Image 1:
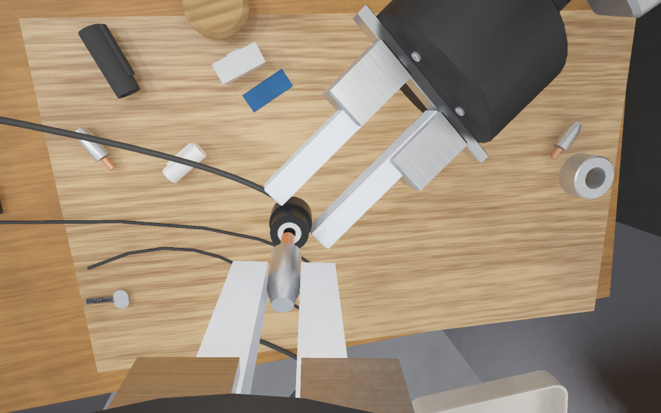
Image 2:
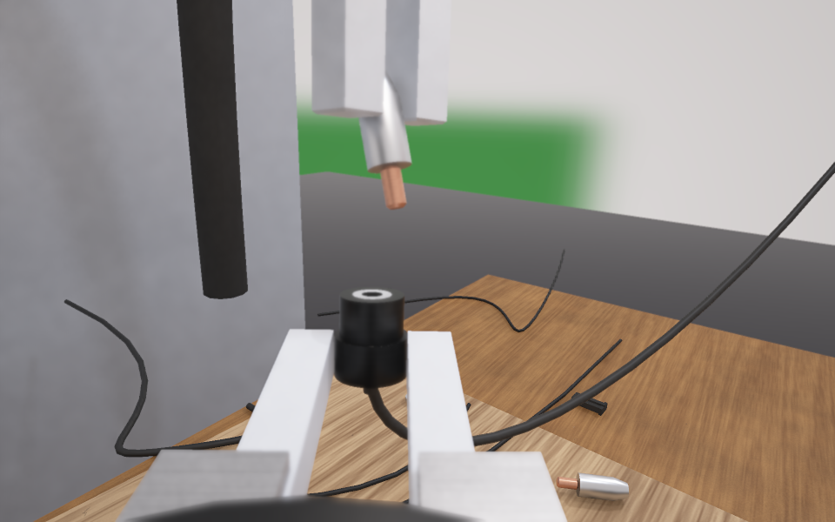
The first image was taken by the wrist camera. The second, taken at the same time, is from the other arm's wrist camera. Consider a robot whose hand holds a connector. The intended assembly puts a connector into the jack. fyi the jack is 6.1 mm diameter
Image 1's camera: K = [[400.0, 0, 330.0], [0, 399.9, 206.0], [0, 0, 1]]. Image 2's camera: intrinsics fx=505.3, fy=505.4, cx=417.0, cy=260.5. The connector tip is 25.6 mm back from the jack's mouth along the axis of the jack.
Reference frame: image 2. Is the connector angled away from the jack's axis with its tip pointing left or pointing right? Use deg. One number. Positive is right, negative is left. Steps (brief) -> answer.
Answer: Tip at (396, 208)
20 mm back along its center line: (384, 134)
If it were straight, that would be at (398, 130)
The difference has a component of 14.5 px left
At about 3.81 px/mm, that's 14.5 / 3.81 = 3.8 mm
Its back end leans asin(3.8 / 20) = 11° that way, so its tip points right
Answer: 11
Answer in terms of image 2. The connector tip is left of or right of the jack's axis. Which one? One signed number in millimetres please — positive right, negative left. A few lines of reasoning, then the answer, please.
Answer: Tip at (396, 208), jack at (372, 294)
Gap along the axis ≈ 25.6 mm
Pushed straight in, it lands at (394, 301)
Its miss has a component of 22.6 px right
Scale that way ≈ 3.56 px/mm
Offset = 22.6 / 3.56 = 6.3 mm
Answer: 6.3
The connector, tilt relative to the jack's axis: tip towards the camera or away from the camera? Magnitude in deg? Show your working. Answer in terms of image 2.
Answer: If it were straight, the connector would be seen about 86° from end-on
It's seen about 98° from end-on
Its back end leans 98 - 86 = 12° away from the camera, so its tip points towards the camera
Answer: towards, 12°
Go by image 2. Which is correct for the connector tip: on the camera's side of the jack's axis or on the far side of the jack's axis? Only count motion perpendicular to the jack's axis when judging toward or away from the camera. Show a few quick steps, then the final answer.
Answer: Image 2: tip at (396, 208), jack at (372, 294)
Image 1: tip at (288, 236), jack at (289, 233)
Let g be the gap along the axis, d the offset away from image 2's camera, and s the offset to the right in image 2
s ≈ 6.4 mm
In image 2 it looks 22.9 mm out along the axis: 0.97 g + 0.24 d - 0.01 s = 22.9
In image 1 it looks 1.2 mm out along the axis: 0.4 g + 0.73 d - 0.56 s = 1.2
Solving: g = 25.5 mm, d = -7.4 mm
Answer: camera's side
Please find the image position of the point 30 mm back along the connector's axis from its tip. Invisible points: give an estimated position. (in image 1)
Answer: (283, 291)
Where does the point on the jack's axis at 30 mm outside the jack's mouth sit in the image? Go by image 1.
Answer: (286, 262)
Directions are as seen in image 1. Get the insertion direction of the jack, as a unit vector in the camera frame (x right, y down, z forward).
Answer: [-0.05, -0.34, 0.94]
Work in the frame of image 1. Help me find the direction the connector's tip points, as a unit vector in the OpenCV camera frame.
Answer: [-0.03, -0.59, 0.81]
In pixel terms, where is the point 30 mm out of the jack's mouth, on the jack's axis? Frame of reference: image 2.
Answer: (373, 189)
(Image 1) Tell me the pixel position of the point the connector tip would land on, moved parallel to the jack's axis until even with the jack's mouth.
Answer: (290, 214)
